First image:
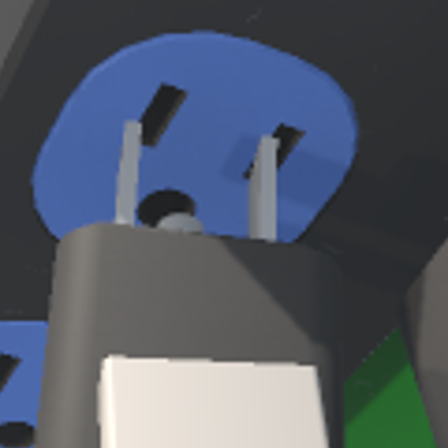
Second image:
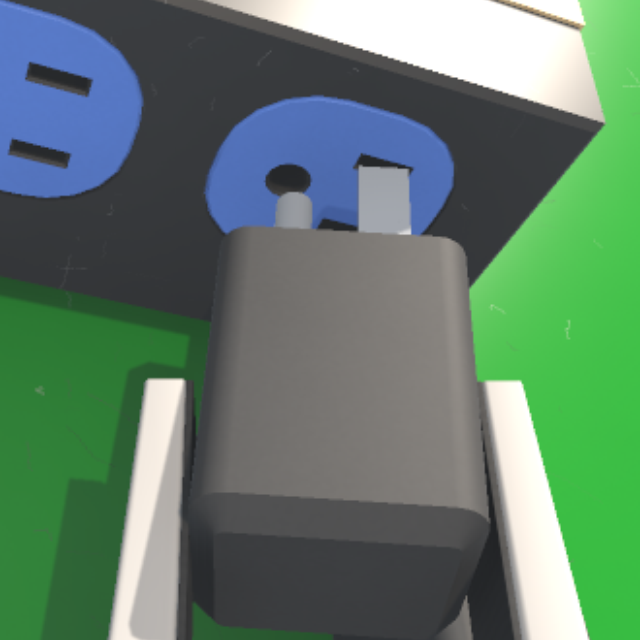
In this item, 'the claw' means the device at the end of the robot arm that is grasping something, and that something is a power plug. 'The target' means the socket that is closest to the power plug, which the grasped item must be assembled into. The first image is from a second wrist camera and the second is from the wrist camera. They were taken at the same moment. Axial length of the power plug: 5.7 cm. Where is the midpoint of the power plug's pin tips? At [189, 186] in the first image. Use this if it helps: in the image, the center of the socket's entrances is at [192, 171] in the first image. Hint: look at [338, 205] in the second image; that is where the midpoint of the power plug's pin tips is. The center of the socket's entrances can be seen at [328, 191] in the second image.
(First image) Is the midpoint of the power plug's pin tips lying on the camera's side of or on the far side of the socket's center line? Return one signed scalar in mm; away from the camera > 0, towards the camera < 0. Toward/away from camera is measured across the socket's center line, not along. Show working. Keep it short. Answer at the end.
The first image: leading end at [189, 186], socket at [192, 171]
The second image: leading end at [338, 205], socket at [328, 191]
Let g be the gap along the axis, d the offset away from the first image's camera, and s the offset to the right in the first image
s ≈ -0.4 mm
In the first image it looks 1.4 mm out along the axis: 0.69 g + 0.72 d = 1.4
In the second image it looks 1.2 mm across the axis (right is positive): -1.0 d + 0.08 s = 1.2
Solving: g = 3.3 mm, d = -1.2 mm
Final answer: -1.2

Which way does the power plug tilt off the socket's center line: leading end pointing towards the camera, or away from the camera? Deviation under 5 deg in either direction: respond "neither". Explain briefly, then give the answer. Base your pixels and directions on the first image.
Leading end at [189, 186]
10 mm back along its center line: [185, 266]
If it were straight, that would be at [194, 262]
The difference has a component of 3.8 px away from the camera
At about 7.23 px/mm, that's 3.8 / 7.23 = 0.5 mm
Its tail end leans asin(0.5 / 10) = 3° that way, so its leading end points towards the camera
Final answer: neither

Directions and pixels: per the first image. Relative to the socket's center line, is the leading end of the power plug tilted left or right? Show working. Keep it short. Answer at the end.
Leading end at [189, 186]
10 mm back along its center line: [185, 266]
If it were straight, that would be at [194, 262]
The difference has a component of 10.2 px left
At about 10.64 px/mm, that's 10.2 / 10.64 = 1.0 mm
Its tail end leans asin(1.0 / 10) = 6° that way, so its leading end points right
Final answer: Right

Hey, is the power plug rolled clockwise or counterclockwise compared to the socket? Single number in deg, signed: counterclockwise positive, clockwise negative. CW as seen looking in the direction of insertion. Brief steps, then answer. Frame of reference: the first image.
Across its leading end, its midline runs from [117, 178] to [260, 194]
Matched to the socket, that would run from [123, 162] to [252, 209]
So it's rolled about 19° counterclockwise
Final answer: 19
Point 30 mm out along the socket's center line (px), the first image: [211, 411]
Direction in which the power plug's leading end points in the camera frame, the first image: [0.08, -0.86, 0.51]
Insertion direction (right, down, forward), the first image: [-0.01, -0.82, 0.57]
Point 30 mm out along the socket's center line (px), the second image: [339, 372]
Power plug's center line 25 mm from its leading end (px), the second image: [335, 346]
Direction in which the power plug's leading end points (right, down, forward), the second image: [0.07, -0.77, 0.63]
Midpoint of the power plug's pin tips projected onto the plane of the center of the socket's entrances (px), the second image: [337, 187]
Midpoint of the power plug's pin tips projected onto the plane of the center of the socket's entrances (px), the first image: [187, 163]
